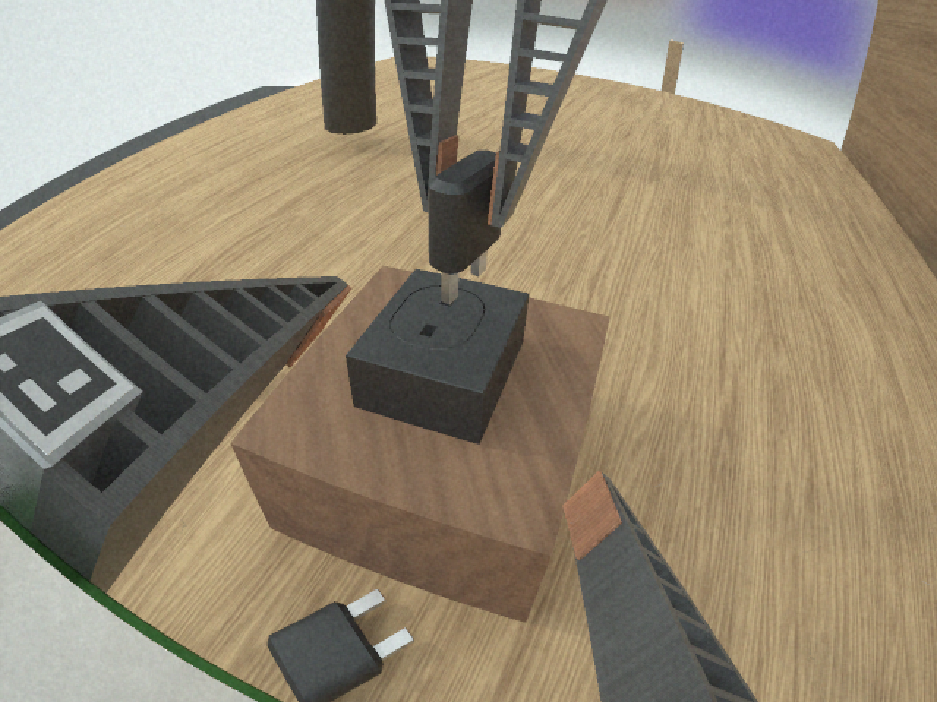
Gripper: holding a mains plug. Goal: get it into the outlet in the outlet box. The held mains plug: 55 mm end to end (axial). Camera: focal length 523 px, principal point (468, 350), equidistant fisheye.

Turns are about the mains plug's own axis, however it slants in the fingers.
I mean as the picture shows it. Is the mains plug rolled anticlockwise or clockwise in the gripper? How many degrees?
12.8° clockwise
